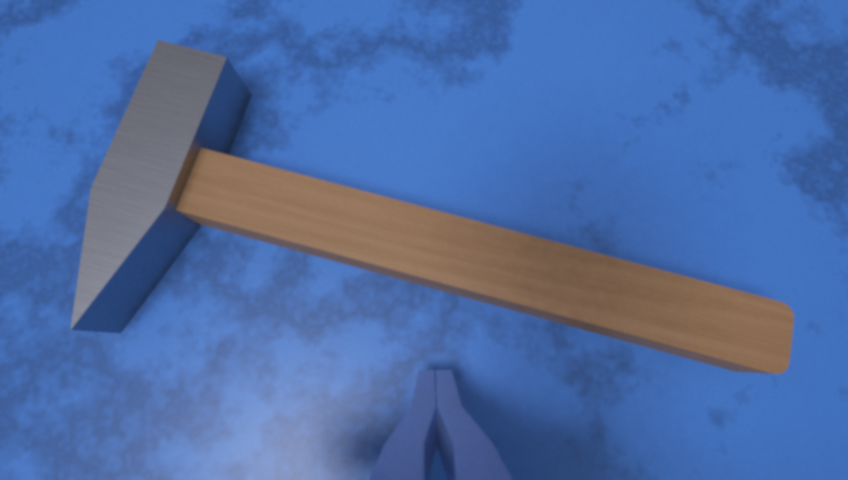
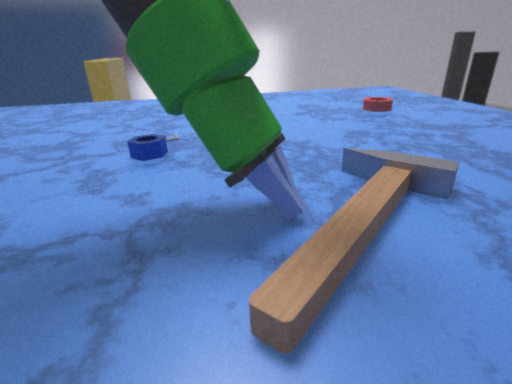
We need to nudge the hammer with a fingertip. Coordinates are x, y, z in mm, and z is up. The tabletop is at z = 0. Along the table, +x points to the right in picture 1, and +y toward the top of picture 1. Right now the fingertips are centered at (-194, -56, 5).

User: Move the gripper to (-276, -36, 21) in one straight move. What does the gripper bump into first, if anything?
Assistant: Nothing

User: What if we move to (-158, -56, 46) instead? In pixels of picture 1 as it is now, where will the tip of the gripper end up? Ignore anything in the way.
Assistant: (592, 402)

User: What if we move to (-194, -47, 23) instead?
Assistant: (436, 360)

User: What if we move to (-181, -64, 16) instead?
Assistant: (480, 421)
